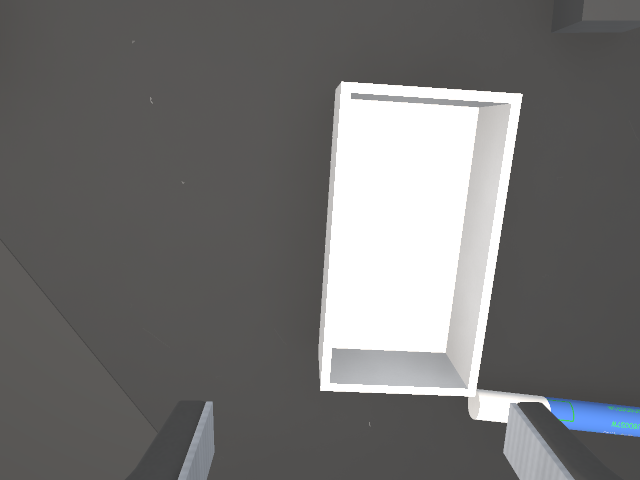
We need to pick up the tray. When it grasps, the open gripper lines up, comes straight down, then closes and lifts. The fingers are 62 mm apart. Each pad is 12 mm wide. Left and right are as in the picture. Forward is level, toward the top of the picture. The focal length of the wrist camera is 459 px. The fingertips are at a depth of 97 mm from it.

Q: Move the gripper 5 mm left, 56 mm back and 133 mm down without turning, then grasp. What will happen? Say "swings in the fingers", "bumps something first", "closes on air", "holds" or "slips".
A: bumps something first
